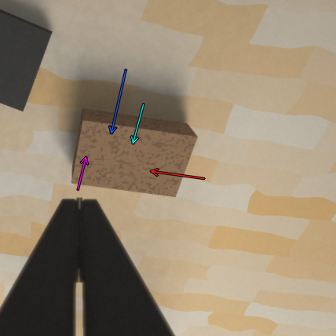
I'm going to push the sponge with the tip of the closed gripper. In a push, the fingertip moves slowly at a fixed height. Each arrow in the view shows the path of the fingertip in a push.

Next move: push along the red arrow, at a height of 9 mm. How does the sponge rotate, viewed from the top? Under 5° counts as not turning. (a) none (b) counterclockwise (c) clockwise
c
